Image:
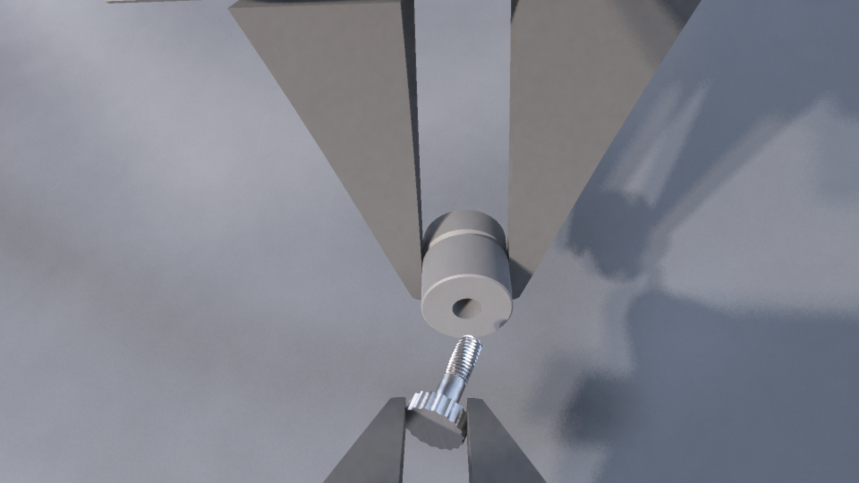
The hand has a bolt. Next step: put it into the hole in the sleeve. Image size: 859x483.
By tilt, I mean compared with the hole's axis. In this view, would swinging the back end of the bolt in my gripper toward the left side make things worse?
Yes
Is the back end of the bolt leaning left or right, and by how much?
Left, 21°
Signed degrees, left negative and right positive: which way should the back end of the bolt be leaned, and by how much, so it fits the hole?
+21°
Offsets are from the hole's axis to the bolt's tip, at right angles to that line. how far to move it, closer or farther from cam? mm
farther, 2.1 mm
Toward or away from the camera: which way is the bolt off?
Toward the camera
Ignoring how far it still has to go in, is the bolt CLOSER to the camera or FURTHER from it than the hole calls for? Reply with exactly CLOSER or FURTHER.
CLOSER
